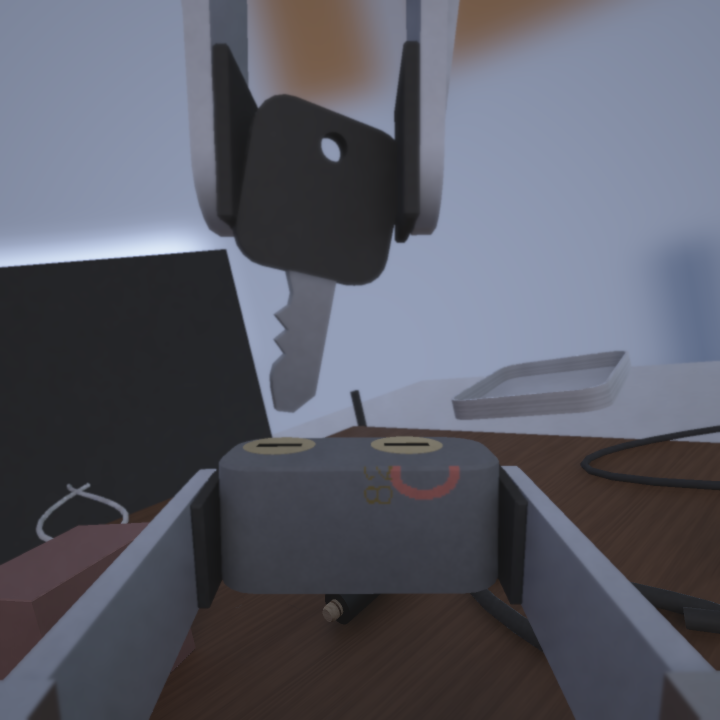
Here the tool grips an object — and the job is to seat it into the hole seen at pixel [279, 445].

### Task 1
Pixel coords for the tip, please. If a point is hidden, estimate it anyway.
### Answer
(283, 410)
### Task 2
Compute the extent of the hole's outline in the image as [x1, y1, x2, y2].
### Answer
[255, 443, 302, 447]
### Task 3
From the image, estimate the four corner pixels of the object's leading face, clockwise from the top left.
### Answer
(273, 408), (289, 409), (293, 412), (277, 411)
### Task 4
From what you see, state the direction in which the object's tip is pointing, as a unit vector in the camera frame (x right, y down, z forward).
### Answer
[-0.19, 0.98, 0.05]
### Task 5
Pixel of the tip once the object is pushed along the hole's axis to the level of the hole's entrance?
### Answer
(284, 482)
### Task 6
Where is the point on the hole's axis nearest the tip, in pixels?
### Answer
(278, 391)
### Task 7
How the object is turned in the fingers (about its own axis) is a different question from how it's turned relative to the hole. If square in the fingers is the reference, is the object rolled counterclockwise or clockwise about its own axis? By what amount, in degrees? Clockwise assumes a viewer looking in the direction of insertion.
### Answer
counterclockwise, 24°
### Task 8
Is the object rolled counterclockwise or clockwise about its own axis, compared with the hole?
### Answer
counterclockwise
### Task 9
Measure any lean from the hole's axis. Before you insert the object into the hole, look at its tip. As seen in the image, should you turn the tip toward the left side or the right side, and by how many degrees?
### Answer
The right side, 11 degrees
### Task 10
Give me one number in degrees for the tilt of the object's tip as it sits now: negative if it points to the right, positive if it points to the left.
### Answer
+11°
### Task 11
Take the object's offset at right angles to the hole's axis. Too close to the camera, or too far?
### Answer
Too close.
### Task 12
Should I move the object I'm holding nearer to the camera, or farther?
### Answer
I should move it farther.
